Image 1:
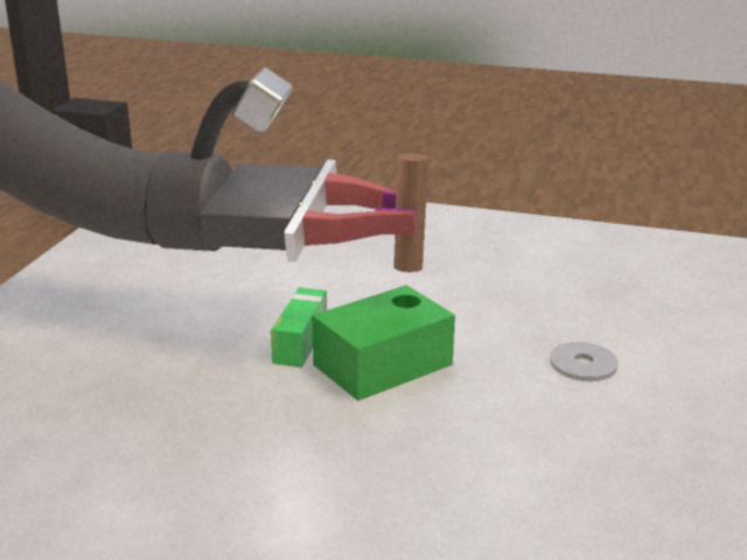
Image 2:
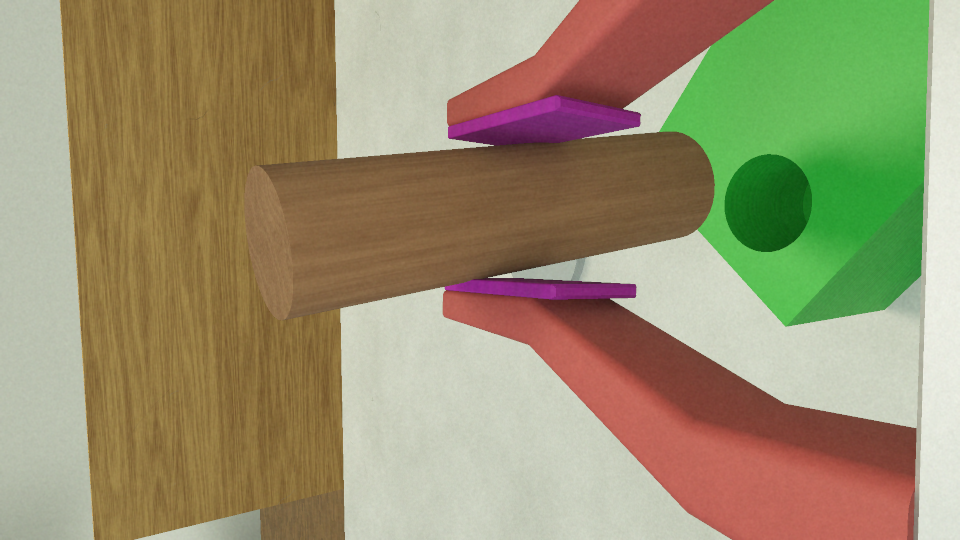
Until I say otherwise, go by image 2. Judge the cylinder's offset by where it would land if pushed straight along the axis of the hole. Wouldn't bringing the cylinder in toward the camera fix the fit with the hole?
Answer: Yes
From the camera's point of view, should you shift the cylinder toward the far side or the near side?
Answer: The near side
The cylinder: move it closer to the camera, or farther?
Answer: Closer
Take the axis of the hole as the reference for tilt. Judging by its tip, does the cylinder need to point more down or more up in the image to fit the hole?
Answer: down
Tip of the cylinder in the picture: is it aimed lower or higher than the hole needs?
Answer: higher
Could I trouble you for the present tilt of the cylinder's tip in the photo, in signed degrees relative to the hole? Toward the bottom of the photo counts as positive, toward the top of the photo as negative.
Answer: -6°
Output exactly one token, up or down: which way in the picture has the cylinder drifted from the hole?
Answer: up
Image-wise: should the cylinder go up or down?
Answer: Down
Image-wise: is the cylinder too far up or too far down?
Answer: Too far up
